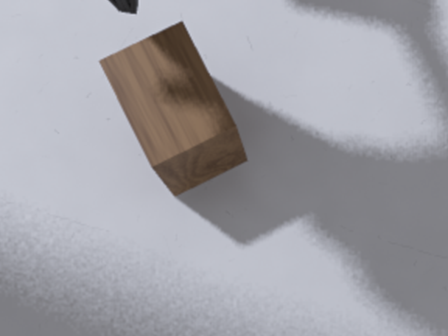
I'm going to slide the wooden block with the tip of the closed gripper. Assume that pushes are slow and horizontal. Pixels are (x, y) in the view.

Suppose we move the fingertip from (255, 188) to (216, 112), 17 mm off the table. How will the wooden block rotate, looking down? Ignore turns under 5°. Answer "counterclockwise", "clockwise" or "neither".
counterclockwise
